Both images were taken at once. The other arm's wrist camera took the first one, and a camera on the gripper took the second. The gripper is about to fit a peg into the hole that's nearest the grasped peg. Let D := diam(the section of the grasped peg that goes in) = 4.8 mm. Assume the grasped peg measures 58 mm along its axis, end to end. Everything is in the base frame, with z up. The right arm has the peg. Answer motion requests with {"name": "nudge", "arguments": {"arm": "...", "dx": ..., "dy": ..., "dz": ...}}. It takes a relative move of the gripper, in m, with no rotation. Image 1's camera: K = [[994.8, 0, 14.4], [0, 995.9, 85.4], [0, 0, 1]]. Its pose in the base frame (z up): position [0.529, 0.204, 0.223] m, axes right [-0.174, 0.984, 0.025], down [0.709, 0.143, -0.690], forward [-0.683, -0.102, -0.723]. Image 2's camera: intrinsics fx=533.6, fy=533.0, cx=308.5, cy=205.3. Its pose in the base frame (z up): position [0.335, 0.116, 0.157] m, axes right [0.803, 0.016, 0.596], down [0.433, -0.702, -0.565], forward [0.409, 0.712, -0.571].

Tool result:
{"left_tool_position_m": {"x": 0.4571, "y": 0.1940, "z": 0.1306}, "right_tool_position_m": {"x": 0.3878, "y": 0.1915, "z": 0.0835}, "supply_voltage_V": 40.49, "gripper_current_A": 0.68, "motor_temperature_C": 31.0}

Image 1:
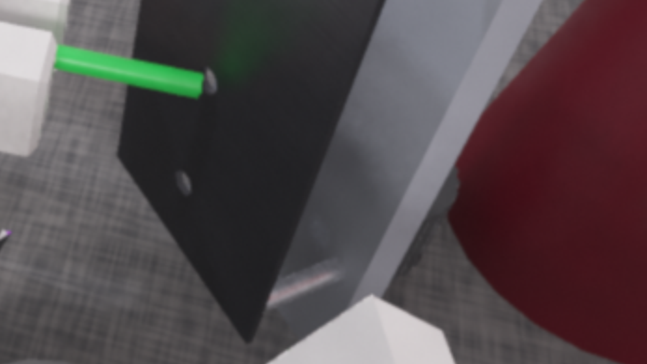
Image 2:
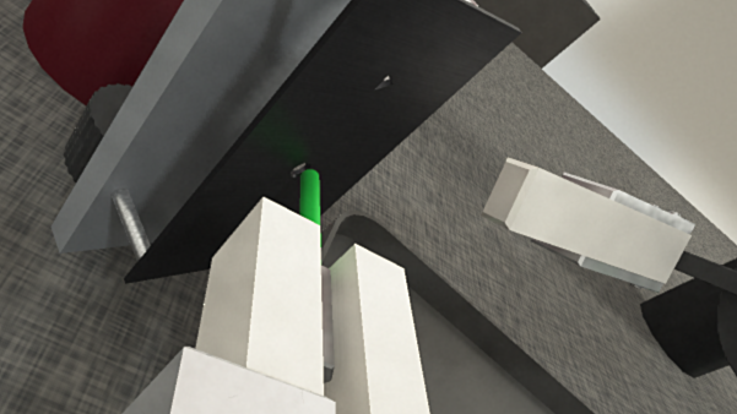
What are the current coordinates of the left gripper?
{"x": 0.4571, "y": 0.1940, "z": 0.1306}

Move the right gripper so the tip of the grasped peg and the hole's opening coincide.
{"name": "nudge", "arguments": {"arm": "right", "dx": -0.0024, "dy": 0.0014, "dz": -0.0007}}

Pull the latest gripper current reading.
0.68 A

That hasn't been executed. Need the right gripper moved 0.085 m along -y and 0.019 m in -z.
{"name": "nudge", "arguments": {"arm": "right", "dx": 0.0000, "dy": -0.0850, "dz": -0.0190}}
